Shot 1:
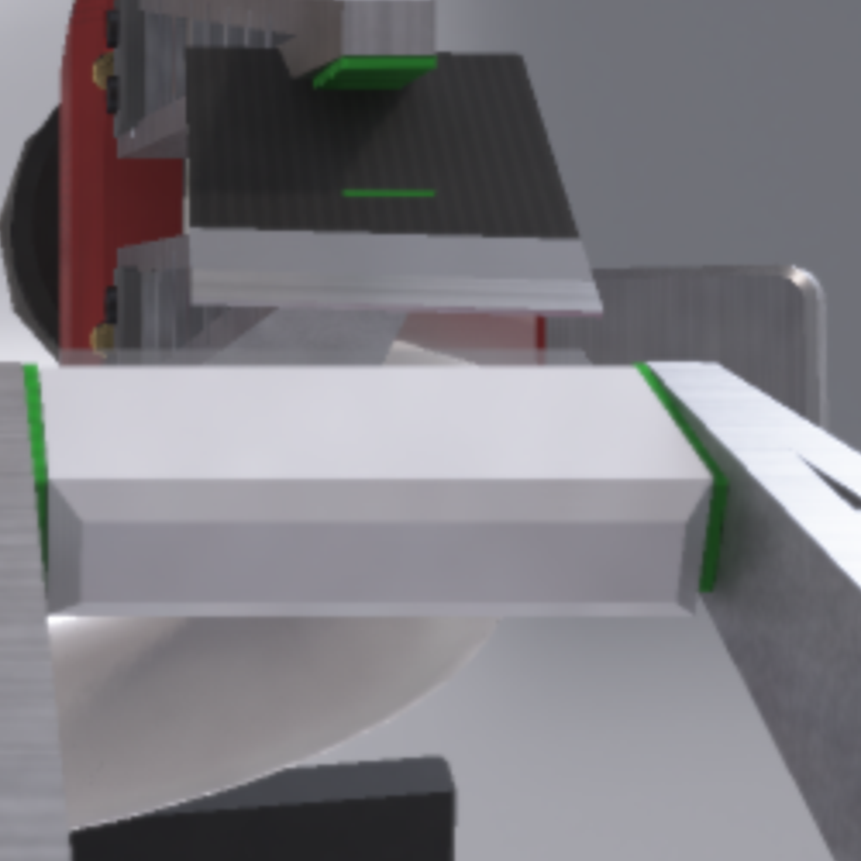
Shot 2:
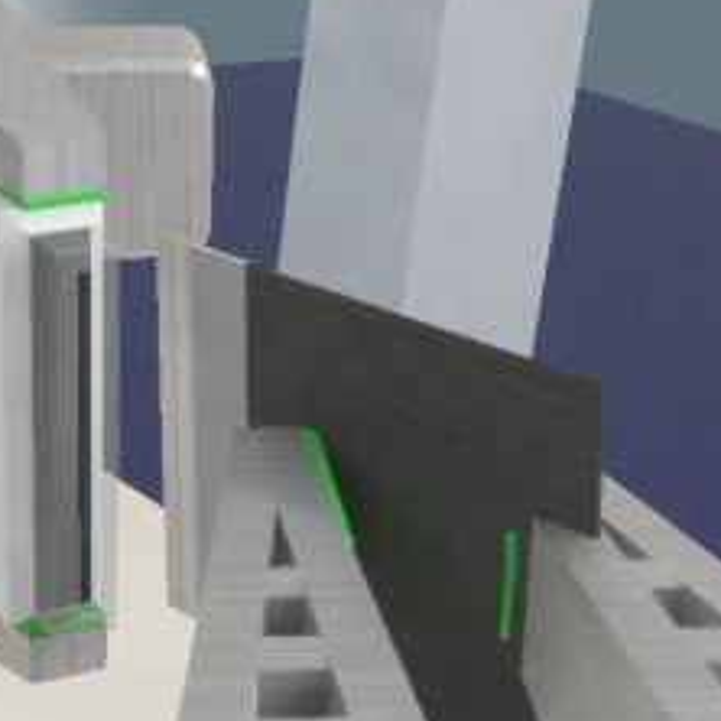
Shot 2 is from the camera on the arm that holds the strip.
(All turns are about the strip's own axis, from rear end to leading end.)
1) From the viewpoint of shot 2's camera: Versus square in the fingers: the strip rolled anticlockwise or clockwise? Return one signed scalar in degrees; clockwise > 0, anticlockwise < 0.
-2

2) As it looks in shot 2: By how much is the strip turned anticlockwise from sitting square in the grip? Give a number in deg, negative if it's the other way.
+2
